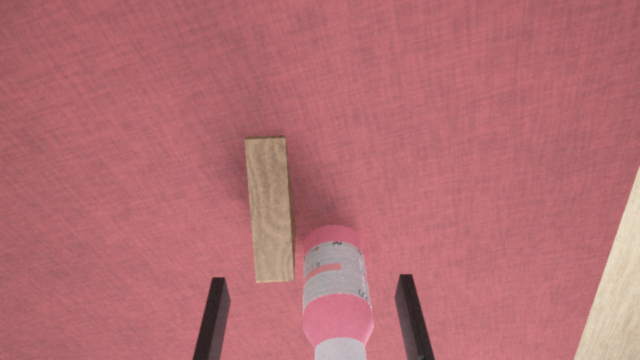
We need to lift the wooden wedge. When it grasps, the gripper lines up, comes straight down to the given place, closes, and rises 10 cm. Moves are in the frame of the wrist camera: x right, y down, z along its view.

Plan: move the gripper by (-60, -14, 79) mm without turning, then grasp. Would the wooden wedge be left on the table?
Yes

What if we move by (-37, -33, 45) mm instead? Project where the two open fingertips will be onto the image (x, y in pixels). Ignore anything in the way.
(176, 198) and (306, 196)

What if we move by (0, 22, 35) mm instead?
(246, 312) and (381, 310)

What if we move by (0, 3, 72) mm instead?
(258, 256) and (371, 255)

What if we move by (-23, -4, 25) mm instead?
(191, 263) and (335, 260)

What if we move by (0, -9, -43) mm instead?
(189, 300) and (428, 295)

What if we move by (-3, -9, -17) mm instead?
(207, 278) and (398, 275)
